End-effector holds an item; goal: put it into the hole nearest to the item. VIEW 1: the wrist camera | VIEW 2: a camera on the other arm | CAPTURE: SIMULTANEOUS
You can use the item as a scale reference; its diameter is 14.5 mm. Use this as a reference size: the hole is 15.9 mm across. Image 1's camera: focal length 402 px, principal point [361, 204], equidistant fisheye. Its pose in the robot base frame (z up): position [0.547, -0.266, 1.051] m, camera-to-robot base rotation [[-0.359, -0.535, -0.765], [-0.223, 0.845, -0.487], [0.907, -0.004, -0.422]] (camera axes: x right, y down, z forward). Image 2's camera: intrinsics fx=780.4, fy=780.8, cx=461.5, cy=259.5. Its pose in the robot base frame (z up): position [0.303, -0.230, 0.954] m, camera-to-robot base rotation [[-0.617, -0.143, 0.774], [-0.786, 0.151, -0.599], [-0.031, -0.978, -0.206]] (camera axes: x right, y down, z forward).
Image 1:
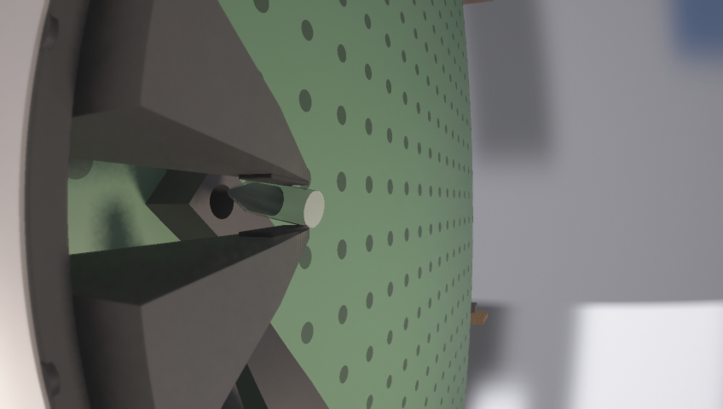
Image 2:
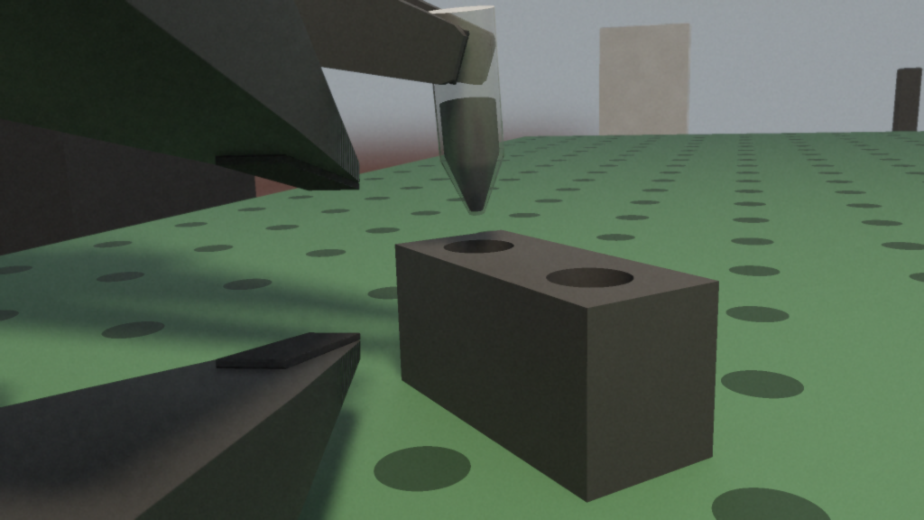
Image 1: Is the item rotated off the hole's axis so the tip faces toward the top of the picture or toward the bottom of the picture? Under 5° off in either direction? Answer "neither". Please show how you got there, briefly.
Tip at [230, 191]
30 mm back along its center line: [284, 203]
If it were straight, that would be at [284, 190]
The difference has a component of 12.9 px toward the bottom of the picture
At about 2.52 px/mm, that's 12.9 / 2.52 = 5.1 mm
Its tail end leans asin(5.1 / 30) = 10° that way, so its tip points toward the top of the picture
Answer: up
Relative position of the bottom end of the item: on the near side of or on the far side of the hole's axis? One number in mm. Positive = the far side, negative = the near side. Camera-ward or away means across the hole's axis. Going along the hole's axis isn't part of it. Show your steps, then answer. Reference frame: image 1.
Image 1: tip at [230, 191], hole at [222, 201]
Image 2: tip at [476, 213], hole at [478, 246]
Let g be the gap along the axis, d the offset away from image 1's camera, and s the offset downward in image 1
s ≈ -4.3 mm
In image 1 it looks 3.7 mm out along the axis: 0.71 g + 0.7 d + 0.01 s = 3.7
In image 2 it looks 7.6 mm out along the axis: 0.98 g - 0.05 d - 0.18 s = 7.6
Solving: g = 6.9 mm, d = -1.6 mm
Answer: -1.6
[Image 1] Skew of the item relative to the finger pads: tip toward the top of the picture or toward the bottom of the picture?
up
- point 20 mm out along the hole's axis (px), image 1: [255, 201]
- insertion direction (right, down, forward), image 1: [-0.91, 0.00, 0.42]
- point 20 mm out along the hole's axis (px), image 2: [476, 156]
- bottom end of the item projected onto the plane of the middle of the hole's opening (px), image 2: [477, 242]
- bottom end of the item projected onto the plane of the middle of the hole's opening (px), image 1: [219, 192]
